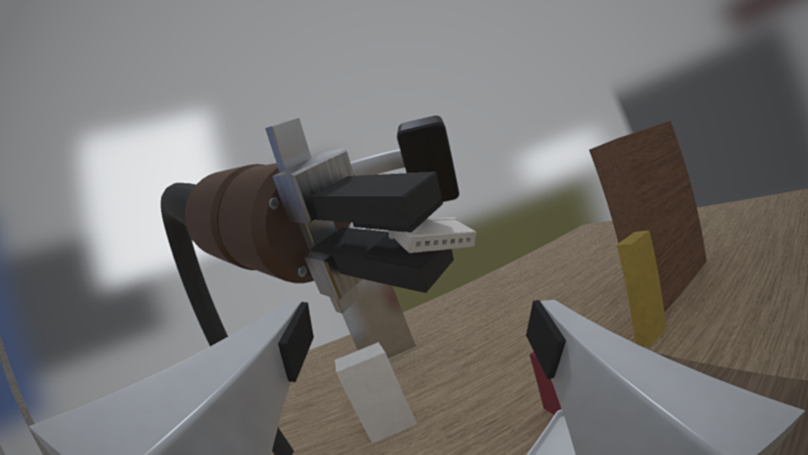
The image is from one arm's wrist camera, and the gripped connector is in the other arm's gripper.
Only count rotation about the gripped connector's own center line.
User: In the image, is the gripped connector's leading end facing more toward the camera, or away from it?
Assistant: Toward
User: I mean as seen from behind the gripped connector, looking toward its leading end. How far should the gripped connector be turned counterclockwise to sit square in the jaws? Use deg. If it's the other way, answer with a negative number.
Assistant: -19
